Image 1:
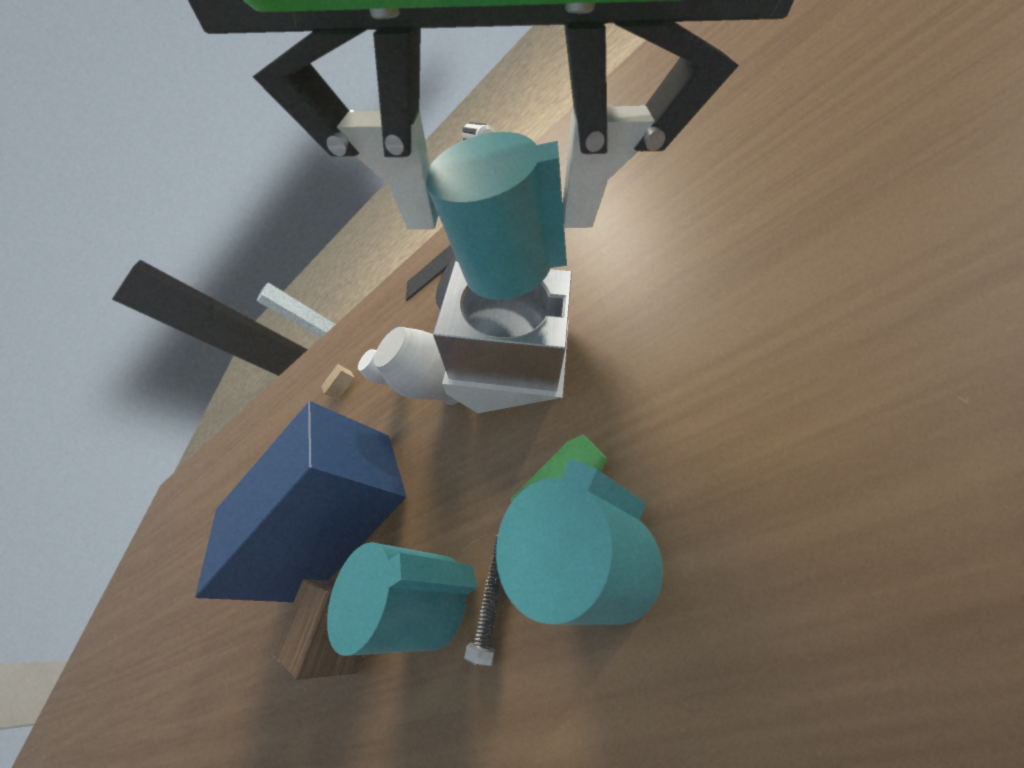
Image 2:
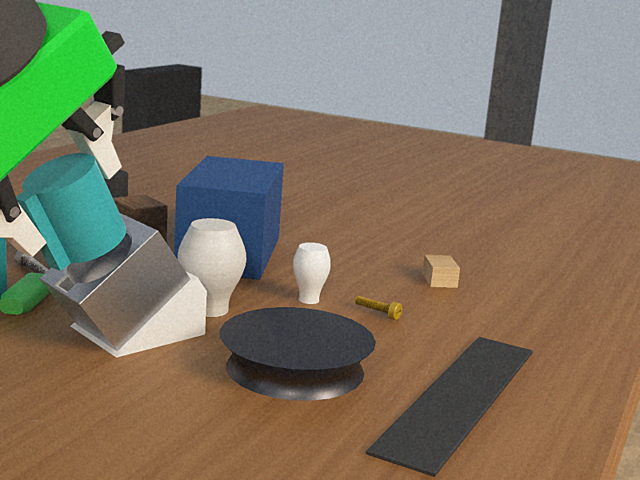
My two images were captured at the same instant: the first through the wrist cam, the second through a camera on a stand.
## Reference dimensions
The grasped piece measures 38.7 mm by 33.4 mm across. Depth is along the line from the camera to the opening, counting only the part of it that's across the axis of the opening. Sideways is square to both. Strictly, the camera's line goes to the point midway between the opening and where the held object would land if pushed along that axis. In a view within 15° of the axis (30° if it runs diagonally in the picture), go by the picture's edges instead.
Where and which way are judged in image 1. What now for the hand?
Tilt the grasped piece's back end 10° right, pivoting on its leading end. Twist it 7° clockwise, as seen from its back end. Move the grasped piece 1 mm left and 7 mm toward the camera. Then slide it straight in.
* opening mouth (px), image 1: [505, 300]
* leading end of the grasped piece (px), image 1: [507, 265]
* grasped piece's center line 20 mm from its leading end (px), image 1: [495, 218]
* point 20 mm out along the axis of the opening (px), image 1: [503, 261]
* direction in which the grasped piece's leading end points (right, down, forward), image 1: [0.19, 0.48, 0.85]
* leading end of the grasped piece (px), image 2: [91, 241]
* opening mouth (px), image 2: [97, 254]
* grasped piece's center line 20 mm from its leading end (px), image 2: [74, 205]
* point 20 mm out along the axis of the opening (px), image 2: [75, 224]
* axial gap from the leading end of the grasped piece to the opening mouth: 12 mm
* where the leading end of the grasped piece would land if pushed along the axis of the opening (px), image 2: [104, 258]
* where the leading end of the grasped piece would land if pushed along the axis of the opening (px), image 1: [508, 288]
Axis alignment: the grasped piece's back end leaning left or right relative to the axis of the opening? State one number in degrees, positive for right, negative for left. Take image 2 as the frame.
+9
